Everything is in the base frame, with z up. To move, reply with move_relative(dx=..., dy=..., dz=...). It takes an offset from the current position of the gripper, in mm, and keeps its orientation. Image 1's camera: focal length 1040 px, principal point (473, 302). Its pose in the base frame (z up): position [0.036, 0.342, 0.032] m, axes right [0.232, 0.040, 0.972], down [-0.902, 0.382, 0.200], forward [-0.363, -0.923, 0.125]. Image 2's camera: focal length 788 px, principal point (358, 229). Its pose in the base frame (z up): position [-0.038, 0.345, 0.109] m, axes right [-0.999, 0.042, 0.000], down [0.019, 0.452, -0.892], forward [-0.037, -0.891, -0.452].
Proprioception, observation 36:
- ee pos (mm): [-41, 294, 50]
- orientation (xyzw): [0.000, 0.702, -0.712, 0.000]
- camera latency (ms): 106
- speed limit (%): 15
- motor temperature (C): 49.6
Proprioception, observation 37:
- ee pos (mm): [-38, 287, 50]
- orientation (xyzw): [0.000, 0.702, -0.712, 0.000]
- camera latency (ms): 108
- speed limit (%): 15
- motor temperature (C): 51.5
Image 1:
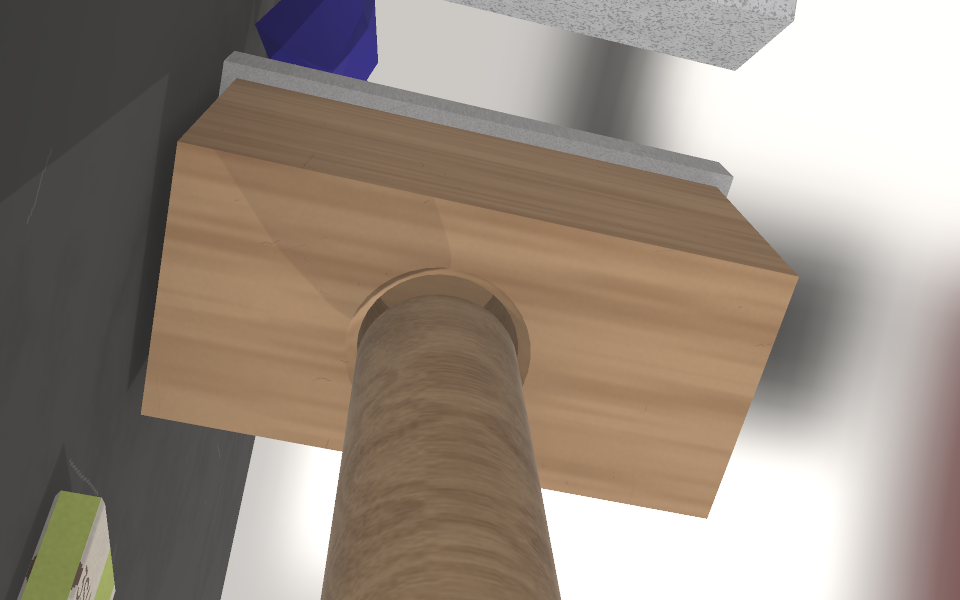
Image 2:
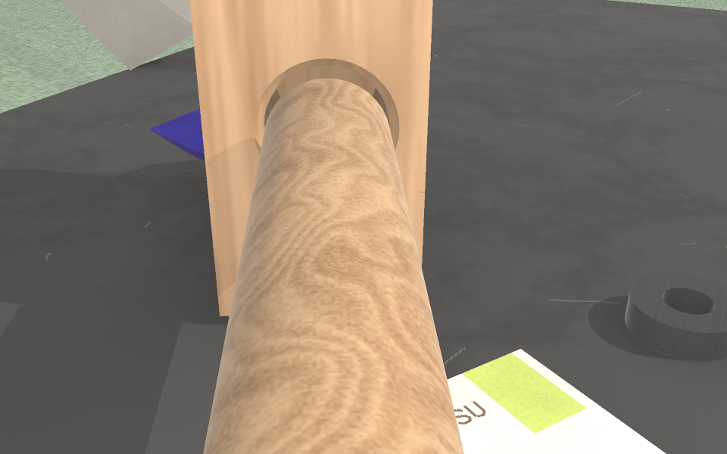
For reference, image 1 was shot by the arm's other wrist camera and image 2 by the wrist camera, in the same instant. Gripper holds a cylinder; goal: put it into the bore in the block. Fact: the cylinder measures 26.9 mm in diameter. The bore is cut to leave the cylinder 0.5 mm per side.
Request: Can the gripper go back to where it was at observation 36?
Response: move_relative(dx=-3, dy=7, dz=0)
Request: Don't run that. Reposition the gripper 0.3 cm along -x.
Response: move_relative(dx=-3, dy=0, dz=0)
